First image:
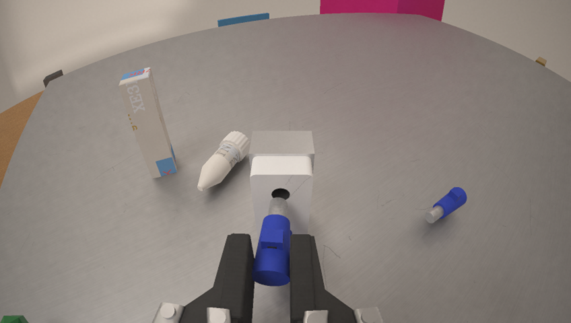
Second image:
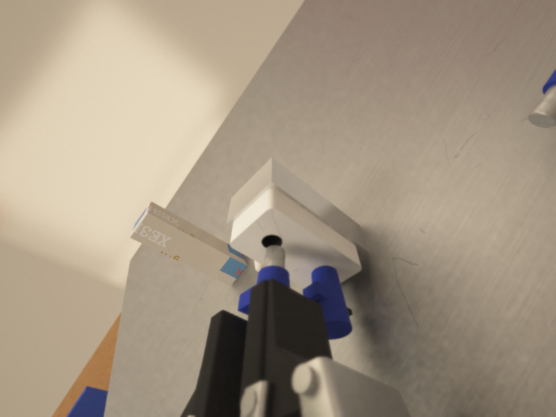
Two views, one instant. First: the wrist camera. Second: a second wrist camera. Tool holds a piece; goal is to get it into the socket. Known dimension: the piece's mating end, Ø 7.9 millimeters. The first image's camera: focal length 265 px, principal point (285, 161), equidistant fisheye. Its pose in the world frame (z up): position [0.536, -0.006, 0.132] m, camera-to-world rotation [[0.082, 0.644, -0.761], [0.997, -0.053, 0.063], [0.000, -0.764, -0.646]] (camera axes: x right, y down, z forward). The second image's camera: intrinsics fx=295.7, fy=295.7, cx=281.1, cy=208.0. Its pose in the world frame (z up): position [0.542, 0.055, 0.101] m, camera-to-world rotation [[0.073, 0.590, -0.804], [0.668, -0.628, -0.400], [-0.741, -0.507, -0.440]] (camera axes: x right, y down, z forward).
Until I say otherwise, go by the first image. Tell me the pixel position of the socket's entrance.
(280, 194)
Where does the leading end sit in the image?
(278, 203)
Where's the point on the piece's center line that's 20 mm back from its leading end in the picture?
(274, 241)
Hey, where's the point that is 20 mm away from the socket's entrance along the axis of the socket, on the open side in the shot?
(280, 232)
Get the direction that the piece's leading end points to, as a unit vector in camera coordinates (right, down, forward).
[0.07, -0.65, 0.76]
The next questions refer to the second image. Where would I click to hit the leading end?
(275, 251)
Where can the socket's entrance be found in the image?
(271, 242)
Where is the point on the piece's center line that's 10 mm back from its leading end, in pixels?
(273, 273)
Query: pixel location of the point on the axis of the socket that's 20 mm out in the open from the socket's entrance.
(271, 285)
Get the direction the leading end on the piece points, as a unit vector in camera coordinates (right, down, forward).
[0.02, -0.68, 0.74]
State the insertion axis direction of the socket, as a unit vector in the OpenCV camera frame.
[-0.02, -0.64, 0.77]
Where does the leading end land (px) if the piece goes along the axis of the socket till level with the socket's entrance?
(275, 246)
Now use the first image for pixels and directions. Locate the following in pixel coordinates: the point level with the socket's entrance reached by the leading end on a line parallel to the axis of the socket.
(278, 198)
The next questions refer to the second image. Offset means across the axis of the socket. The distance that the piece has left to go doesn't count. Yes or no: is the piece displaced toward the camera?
No
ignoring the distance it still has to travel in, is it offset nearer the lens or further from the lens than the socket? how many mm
further from the lens, 2.2 mm
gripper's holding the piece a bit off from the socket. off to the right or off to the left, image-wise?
to the right
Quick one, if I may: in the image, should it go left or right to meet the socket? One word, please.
left
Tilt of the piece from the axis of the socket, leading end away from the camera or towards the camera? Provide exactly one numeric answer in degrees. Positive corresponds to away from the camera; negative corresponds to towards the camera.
-3
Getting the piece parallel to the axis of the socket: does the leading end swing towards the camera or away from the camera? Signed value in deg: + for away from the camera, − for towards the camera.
3
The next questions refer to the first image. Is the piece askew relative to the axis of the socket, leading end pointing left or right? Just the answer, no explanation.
right
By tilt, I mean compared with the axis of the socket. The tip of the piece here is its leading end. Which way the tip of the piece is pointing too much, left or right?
It points too much to the right.
